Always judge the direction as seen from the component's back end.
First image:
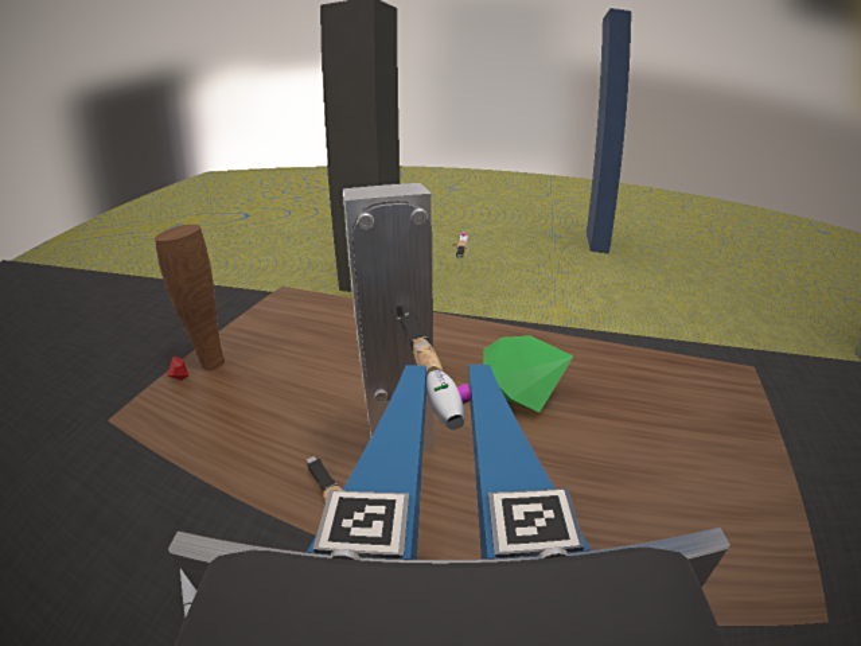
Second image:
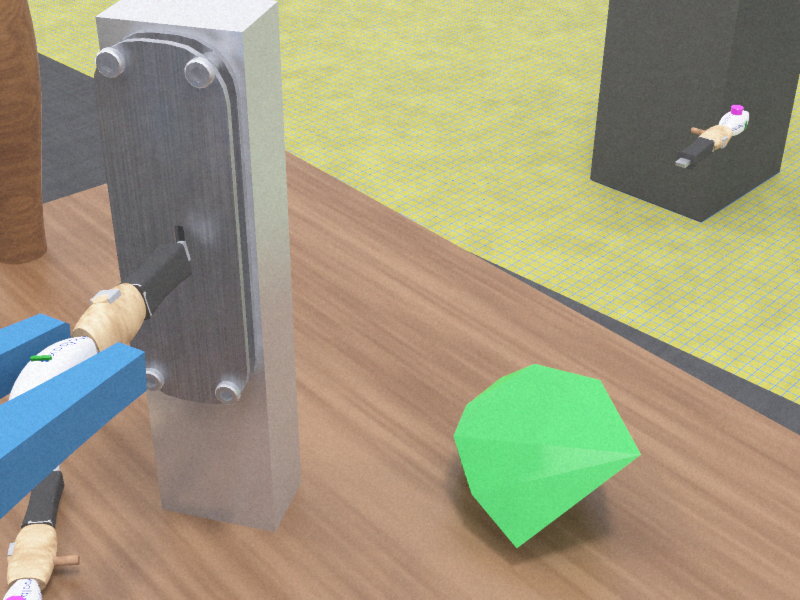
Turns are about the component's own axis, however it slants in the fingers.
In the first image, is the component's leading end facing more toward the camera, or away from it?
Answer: Away

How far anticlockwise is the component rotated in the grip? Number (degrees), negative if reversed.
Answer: +13.9

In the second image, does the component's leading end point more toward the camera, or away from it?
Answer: Away

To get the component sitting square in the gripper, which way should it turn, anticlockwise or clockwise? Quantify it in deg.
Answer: Clockwise, 13.9°
